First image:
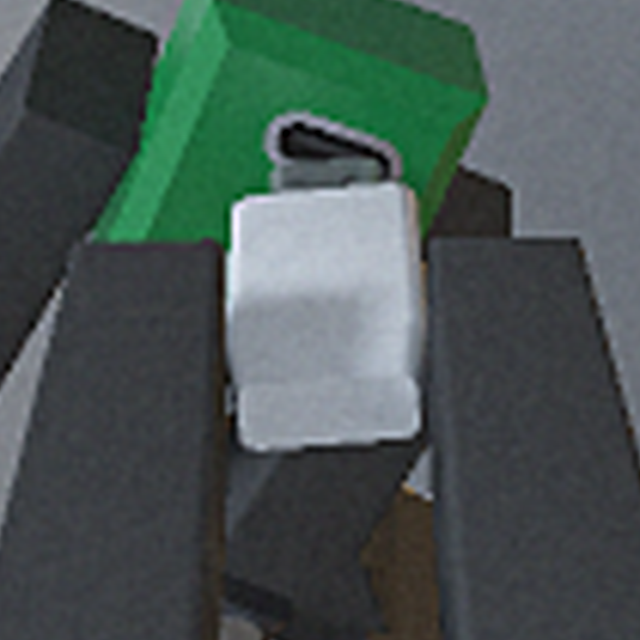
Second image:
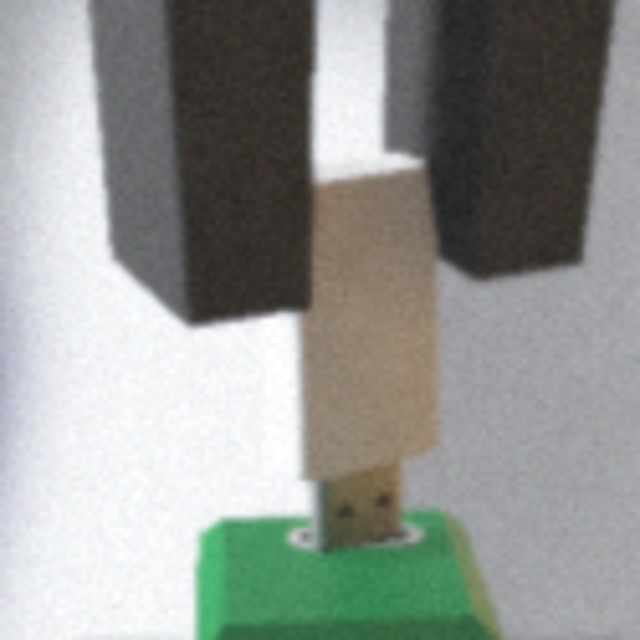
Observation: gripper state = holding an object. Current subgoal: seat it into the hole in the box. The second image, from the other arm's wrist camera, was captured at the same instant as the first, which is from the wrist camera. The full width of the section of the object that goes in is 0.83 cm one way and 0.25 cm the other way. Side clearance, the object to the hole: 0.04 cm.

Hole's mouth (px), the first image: [333, 154]
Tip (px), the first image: [325, 173]
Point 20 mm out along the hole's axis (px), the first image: [345, 288]
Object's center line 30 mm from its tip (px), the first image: [328, 410]
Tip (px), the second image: [356, 538]
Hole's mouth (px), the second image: [355, 535]
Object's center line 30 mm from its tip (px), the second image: [349, 170]
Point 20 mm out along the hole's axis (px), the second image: [352, 293]
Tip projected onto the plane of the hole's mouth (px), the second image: [356, 542]
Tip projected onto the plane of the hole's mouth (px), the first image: [325, 171]
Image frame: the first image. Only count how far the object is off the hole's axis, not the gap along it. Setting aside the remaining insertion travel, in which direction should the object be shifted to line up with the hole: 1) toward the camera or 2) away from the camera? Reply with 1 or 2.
1
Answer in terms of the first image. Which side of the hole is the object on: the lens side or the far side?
the far side
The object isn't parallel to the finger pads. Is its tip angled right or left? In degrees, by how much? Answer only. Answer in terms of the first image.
0°
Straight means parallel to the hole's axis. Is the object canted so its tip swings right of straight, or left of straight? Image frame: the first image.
Right
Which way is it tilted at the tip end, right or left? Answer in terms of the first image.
right
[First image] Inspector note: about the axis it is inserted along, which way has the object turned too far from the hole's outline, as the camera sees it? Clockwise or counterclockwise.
counterclockwise
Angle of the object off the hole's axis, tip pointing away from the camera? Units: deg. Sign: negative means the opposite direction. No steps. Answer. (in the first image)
-3
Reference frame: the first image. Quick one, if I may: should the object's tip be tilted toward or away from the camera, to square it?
Away
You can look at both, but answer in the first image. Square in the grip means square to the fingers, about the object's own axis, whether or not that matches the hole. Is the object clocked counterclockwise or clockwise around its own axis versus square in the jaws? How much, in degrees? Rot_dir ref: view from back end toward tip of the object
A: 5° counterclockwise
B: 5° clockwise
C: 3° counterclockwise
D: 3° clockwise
A
